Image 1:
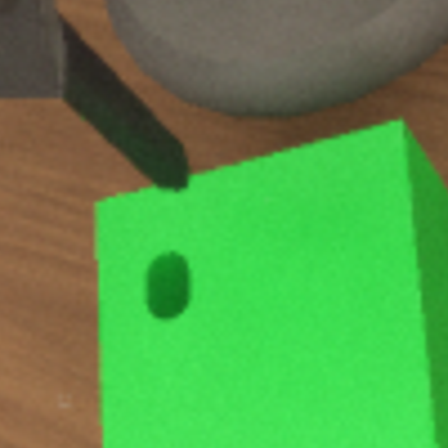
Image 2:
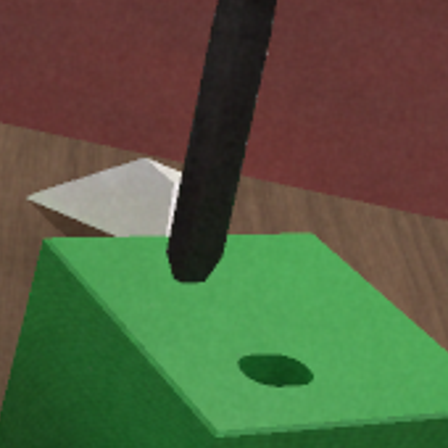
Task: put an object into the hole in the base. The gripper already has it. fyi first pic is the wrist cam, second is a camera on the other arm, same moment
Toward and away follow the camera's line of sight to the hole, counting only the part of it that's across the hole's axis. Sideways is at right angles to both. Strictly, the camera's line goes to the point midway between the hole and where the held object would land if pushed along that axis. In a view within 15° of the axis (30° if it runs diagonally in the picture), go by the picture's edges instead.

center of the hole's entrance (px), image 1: (167, 286)
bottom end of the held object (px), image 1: (180, 176)
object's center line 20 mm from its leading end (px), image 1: (119, 115)
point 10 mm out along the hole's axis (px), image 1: (138, 269)
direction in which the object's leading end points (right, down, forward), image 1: [0.44, 0.24, 0.87]
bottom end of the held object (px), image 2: (189, 277)
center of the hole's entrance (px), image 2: (275, 370)
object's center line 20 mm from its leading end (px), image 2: (215, 154)
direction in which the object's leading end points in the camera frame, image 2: [-0.14, 0.89, 0.43]
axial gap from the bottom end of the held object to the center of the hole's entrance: 11.2 mm
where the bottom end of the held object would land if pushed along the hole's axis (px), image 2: (170, 342)
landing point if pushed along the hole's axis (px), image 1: (211, 200)
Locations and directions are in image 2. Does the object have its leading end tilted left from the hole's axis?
no
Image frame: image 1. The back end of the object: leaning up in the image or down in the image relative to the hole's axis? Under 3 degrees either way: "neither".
up
